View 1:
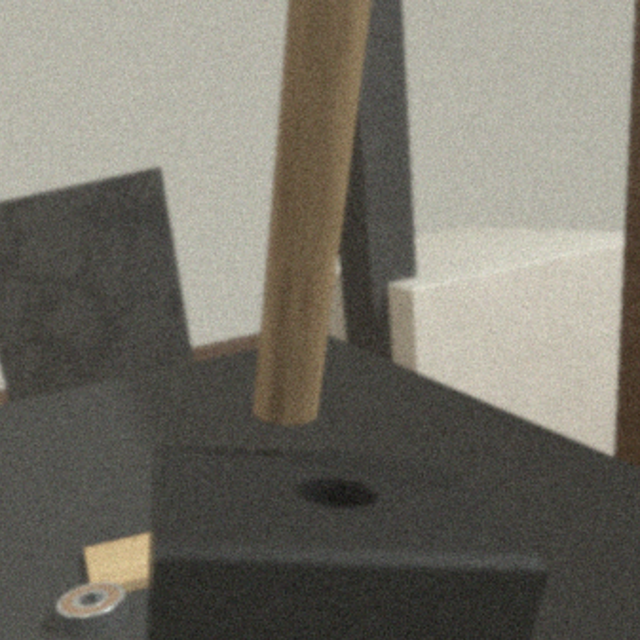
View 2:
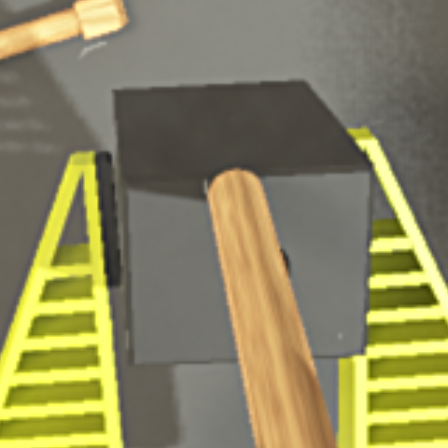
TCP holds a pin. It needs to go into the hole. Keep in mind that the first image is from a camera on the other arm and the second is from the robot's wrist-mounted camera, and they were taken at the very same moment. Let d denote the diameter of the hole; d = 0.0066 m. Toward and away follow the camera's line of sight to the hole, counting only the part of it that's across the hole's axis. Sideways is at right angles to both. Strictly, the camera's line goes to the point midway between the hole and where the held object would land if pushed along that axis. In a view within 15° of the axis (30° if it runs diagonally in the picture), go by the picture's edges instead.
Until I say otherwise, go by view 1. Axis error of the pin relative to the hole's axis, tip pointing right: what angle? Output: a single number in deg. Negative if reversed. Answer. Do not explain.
-1
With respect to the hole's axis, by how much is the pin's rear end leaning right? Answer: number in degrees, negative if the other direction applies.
+1
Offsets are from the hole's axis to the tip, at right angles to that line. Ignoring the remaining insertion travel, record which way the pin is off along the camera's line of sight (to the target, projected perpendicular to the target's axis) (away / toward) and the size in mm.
Away, 9.2 mm
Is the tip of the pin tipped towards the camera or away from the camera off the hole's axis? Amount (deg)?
Away, 8 deg
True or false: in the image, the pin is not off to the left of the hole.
False
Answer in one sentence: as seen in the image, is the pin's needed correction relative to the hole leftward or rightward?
Its needed correction is rightward.
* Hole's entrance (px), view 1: [336, 492]
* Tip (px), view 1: [284, 412]
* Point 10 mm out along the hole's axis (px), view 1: [353, 368]
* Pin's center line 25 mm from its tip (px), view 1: [319, 91]
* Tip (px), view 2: [235, 194]
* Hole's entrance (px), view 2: [260, 269]
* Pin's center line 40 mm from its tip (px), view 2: [290, 424]
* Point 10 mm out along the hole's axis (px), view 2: [273, 305]
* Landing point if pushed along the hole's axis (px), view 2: [231, 184]
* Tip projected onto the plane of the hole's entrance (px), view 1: [280, 451]
